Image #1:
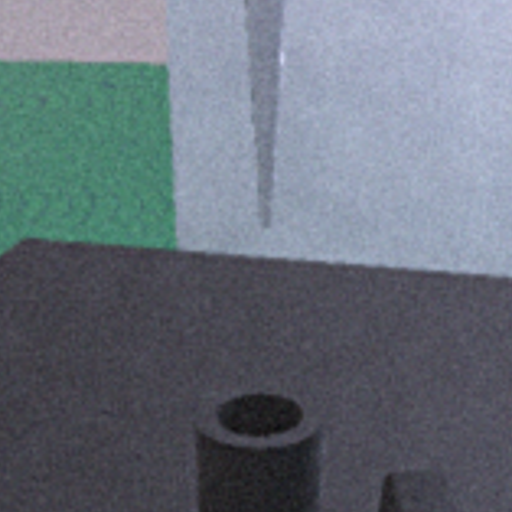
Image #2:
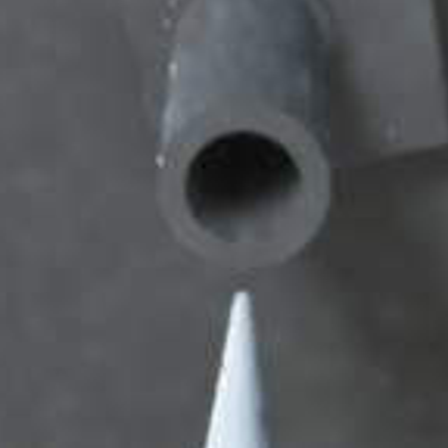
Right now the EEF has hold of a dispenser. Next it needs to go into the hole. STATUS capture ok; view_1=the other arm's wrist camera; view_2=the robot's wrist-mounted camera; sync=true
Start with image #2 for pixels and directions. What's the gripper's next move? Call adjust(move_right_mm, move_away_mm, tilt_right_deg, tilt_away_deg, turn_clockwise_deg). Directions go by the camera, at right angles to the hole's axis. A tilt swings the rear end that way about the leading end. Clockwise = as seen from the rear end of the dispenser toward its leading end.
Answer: adjust(-0.5, 1.3, 0, 0, 0)
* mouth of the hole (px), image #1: [259, 414]
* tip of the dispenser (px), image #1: [266, 227]
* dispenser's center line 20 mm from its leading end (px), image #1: [266, 103]
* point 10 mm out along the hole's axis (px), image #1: [258, 365]
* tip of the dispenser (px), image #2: [243, 299]
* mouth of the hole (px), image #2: [243, 188]
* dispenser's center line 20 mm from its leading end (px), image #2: [240, 379]
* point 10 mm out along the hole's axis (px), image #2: [242, 219]
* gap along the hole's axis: 36.0 mm
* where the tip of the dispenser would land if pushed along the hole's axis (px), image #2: [247, 179]
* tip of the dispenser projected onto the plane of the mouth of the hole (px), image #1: [266, 415]
